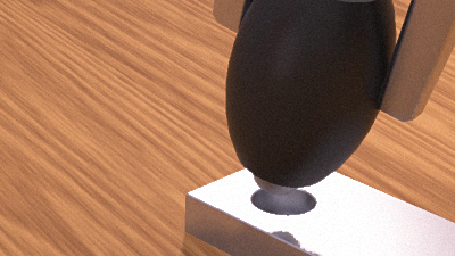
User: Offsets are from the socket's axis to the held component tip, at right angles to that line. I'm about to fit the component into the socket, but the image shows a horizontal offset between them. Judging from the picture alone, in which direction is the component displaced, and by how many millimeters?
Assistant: Left, 2.0 mm.
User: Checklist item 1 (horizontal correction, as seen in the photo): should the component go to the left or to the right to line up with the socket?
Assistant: Right
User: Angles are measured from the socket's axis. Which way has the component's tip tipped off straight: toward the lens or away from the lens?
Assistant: Away from the lens, by 10.0°.
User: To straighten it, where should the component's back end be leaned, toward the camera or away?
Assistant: It should be leaned away from the camera.
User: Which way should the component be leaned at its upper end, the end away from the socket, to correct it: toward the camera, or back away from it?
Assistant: Back away from it
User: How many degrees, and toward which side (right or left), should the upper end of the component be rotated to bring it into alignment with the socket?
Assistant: 11.0° to the left
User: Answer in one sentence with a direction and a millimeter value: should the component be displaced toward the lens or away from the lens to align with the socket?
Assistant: It should be displaced 5.4 mm away from the lens.
